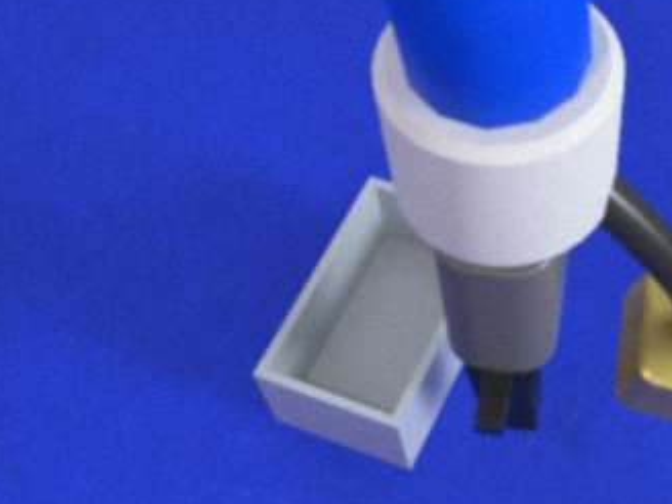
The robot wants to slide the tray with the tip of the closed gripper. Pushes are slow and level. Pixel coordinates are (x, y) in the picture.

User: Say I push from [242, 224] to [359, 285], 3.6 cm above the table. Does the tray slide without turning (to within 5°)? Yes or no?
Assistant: Yes
